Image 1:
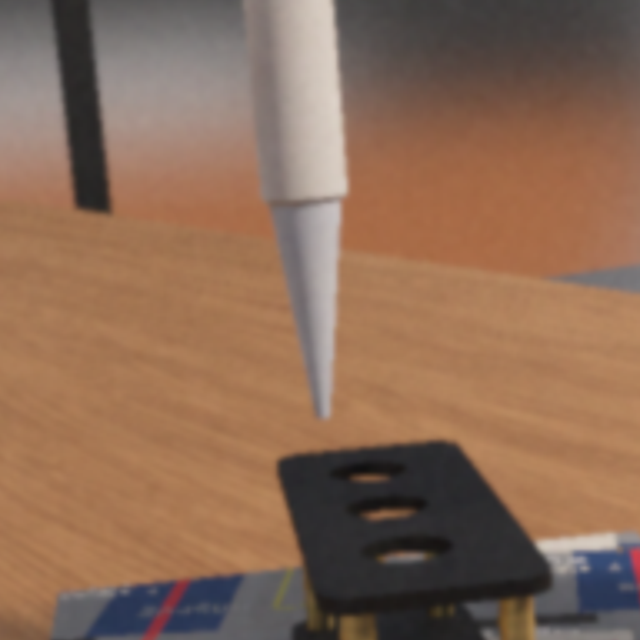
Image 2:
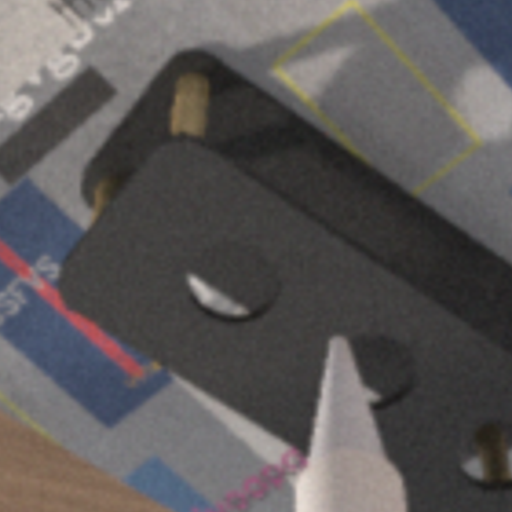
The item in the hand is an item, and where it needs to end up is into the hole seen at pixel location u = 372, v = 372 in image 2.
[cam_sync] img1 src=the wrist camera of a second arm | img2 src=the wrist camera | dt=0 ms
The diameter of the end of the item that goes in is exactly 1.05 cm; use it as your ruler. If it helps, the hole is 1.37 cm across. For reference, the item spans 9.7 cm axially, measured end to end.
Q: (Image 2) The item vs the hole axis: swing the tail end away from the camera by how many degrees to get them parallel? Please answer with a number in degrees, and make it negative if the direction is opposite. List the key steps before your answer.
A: If it were straight, the item would be seen about 32° from end-on
It's seen about 32° from end-on
Its tail end leans 32 - 32 = 0°
Answer: 0

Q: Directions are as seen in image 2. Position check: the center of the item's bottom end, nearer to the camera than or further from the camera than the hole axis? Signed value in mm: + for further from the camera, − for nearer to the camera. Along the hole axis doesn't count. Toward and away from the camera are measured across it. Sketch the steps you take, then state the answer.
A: Image 2: tip at (339, 342), hole at (372, 372)
Image 1: tip at (322, 416), hole at (386, 506)
Let g be the gap along the axis, d the offset away from image 2's camera, and s the offset to the right in image 2
s ≈ -4.3 mm
In image 2 it looks -4.6 mm out along the axis: 0.55 g + 0.83 d + 0.01 s = -4.6
In image 1 it looks 14.2 mm out along the axis: 0.97 g + 0.19 d + 0.16 s = 14.2
Solving: g = 18.9 mm, d = -18.0 mm
Answer: -18.0
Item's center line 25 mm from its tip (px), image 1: (308, 250)
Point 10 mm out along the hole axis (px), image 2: (375, 410)
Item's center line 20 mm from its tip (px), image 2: (345, 427)
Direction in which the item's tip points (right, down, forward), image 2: [0.01, -0.50, 0.86]
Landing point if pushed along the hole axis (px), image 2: (334, 273)
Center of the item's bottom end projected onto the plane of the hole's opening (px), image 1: (332, 537)
